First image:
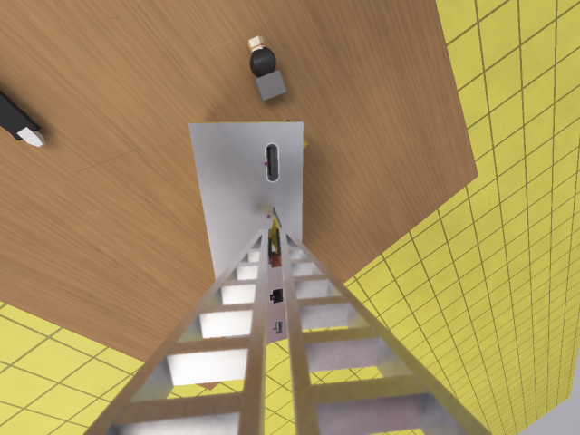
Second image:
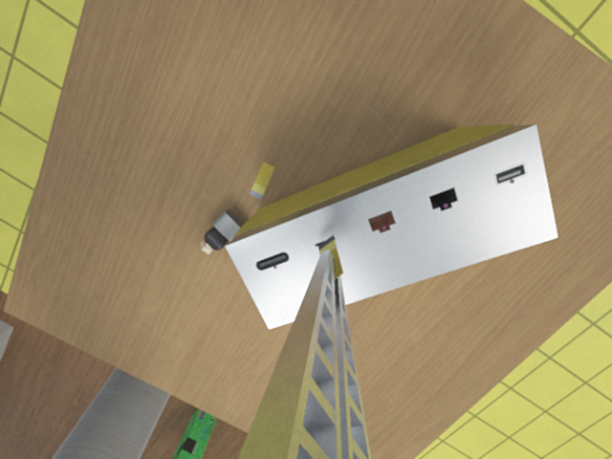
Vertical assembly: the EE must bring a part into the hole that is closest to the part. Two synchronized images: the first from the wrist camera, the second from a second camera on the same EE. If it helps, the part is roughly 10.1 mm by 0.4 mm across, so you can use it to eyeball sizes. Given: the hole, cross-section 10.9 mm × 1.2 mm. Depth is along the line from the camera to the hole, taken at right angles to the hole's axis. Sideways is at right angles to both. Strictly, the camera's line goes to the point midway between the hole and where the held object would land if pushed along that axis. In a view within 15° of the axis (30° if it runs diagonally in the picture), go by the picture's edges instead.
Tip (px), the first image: [278, 219]
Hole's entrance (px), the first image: [274, 215]
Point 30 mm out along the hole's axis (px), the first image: [287, 238]
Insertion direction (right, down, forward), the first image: [-0.27, -0.38, 0.89]
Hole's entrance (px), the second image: [325, 242]
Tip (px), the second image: [325, 240]
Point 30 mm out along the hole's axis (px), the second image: [323, 267]
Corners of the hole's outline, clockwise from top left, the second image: [315, 244], [334, 237], [335, 239], [315, 246]
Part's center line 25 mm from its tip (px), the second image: [333, 274]
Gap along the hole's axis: 3.1 mm
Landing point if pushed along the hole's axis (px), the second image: [325, 238]
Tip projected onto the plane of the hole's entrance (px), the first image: [277, 217]
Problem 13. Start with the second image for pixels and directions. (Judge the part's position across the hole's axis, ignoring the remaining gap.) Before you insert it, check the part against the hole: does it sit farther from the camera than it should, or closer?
Closer
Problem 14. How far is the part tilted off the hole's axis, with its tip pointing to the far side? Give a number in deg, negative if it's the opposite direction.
-16
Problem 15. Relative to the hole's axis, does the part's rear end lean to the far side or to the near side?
Far side
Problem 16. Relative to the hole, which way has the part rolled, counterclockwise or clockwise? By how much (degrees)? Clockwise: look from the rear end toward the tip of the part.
Counterclockwise, 19°
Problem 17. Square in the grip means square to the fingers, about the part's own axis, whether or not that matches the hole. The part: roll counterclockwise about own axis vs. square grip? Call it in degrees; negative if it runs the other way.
18
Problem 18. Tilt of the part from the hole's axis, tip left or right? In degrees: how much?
Left, 9°
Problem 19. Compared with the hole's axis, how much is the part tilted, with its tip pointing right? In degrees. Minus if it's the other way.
-9
